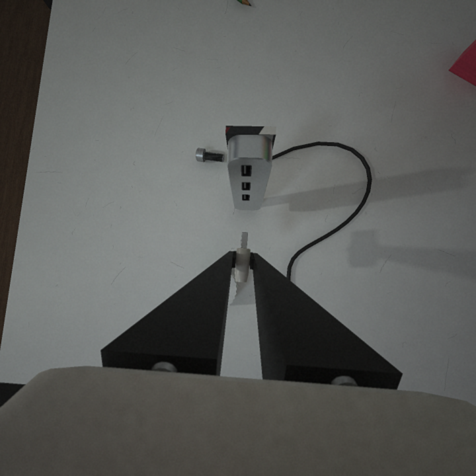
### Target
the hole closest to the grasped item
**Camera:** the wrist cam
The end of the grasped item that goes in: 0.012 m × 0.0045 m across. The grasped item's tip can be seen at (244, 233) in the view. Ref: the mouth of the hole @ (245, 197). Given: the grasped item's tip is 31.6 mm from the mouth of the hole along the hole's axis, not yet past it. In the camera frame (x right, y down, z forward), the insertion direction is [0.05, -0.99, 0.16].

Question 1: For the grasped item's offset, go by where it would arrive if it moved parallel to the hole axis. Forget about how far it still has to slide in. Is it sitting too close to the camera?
Yes
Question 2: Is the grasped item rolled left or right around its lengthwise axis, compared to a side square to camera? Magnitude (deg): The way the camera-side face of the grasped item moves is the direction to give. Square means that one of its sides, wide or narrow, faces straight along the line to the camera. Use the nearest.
Hard to tell from this view: somewhere between 21 degrees left and 10 degrees right. A closer look or another angle would help.
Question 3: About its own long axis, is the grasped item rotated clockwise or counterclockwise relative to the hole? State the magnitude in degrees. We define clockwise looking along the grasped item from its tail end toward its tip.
Hard to tell from this view: probably between 9 degrees clockwise and 21 degrees counterclockwise. I'd look again from closer, or from another side.
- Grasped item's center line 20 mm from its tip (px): (242, 259)
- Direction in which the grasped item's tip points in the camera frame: [0.08, -0.99, 0.12]
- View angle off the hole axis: 69 degrees
